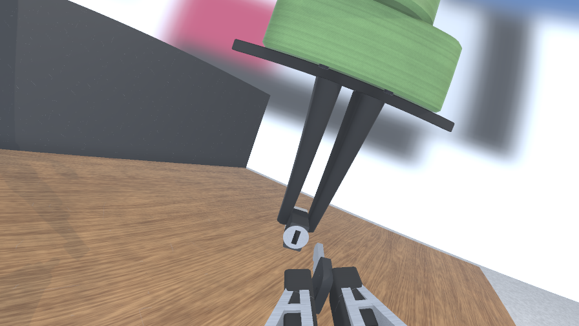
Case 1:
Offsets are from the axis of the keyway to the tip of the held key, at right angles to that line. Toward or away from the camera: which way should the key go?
Away from the camera
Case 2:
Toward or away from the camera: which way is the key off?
Toward the camera
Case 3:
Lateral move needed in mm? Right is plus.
-10 mm
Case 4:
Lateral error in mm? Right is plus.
10 mm
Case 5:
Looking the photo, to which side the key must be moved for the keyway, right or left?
Left
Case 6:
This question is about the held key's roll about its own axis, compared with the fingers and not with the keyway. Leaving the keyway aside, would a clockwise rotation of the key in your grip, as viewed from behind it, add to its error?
Yes
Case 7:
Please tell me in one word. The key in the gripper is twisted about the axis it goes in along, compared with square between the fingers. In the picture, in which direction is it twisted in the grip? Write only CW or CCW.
CW
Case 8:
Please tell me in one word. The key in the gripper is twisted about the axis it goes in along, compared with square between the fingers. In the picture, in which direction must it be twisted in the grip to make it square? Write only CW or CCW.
CCW
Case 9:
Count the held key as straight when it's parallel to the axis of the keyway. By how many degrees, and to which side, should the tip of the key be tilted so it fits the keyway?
2° to the left
